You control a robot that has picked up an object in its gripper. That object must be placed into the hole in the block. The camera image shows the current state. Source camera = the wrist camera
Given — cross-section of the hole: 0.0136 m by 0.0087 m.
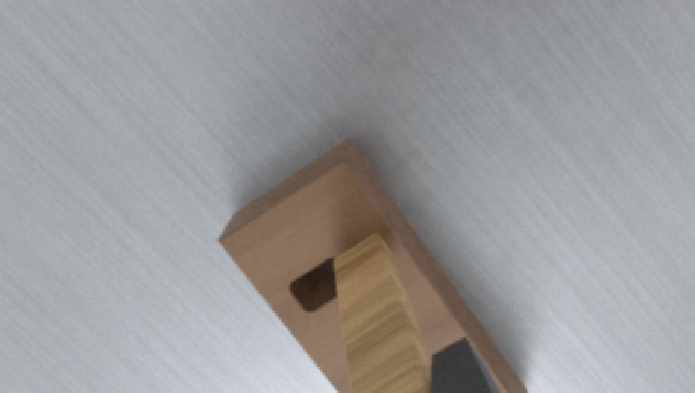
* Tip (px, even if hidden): (363, 258)
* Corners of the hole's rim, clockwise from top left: (285, 285), (334, 254), (357, 284), (308, 314)
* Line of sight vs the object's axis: 19 deg
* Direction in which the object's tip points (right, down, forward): [-0.12, -0.24, 0.96]
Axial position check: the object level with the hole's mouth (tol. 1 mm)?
Yes
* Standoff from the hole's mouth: 1.0 mm
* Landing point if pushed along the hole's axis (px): (363, 256)
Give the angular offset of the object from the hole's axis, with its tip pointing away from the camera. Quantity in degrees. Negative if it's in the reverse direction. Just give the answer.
6
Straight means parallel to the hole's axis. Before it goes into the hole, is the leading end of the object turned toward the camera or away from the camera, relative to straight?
away
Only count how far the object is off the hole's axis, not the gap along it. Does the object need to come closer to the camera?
No.
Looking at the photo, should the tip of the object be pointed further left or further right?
It should be pointed further right.
